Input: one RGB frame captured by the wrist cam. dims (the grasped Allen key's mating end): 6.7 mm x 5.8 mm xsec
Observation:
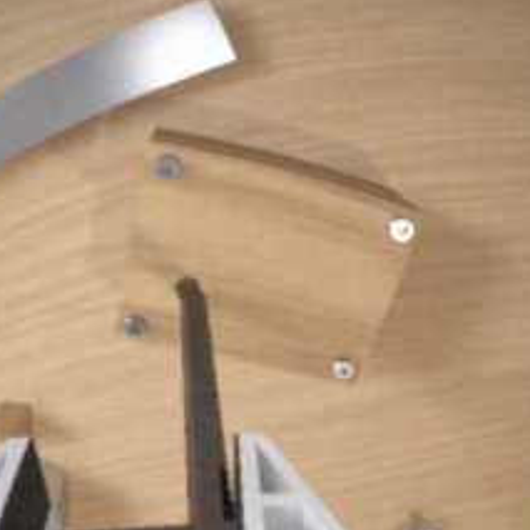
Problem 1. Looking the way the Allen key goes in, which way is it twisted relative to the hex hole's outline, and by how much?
Counterclockwise, 16°
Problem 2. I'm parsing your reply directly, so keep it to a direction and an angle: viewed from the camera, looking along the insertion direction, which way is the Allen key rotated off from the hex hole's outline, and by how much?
counterclockwise 16°
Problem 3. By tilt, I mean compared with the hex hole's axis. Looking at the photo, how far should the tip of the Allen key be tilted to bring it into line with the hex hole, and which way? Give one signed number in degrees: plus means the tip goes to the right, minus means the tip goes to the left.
2°
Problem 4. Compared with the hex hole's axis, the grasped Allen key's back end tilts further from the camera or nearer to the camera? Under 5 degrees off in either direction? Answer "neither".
neither
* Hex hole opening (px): (188, 289)
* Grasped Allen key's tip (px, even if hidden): (192, 296)
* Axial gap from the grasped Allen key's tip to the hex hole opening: 2.6 mm
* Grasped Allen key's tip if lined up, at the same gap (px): (188, 293)
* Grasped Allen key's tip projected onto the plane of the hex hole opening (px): (192, 292)
